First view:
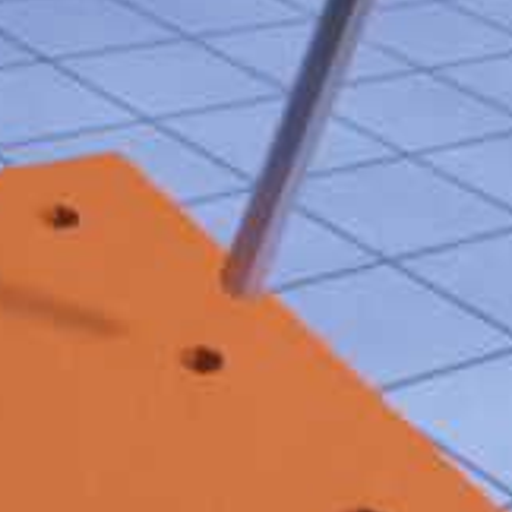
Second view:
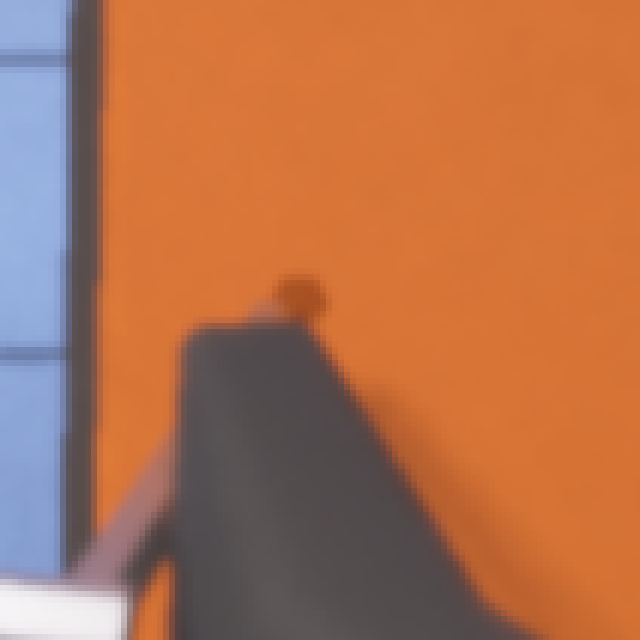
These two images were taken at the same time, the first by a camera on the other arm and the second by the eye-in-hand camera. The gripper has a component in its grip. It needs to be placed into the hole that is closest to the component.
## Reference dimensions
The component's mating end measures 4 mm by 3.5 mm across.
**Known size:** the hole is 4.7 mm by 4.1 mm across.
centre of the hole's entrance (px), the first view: [200, 359]
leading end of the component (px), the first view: [238, 289]
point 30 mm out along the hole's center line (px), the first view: [256, 65]
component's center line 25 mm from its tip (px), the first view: [335, 35]
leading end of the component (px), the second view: [269, 326]
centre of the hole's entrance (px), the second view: [298, 304]
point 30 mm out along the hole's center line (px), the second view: [334, 434]
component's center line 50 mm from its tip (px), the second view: [89, 616]
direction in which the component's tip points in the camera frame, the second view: [0.31, -0.15, 0.94]
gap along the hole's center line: 7.2 mm
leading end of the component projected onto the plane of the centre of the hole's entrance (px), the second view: [264, 299]
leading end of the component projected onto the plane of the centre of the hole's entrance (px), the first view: [225, 355]
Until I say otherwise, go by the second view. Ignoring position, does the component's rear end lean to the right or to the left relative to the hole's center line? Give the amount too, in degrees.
left, 13°
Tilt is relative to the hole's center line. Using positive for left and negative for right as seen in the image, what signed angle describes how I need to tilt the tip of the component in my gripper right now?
13°
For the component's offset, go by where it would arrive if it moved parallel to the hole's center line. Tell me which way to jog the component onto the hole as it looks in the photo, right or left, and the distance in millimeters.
Right, 2.4 millimeters
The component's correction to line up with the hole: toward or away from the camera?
Away
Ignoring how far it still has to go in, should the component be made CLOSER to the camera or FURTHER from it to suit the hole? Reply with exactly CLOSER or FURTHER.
FURTHER
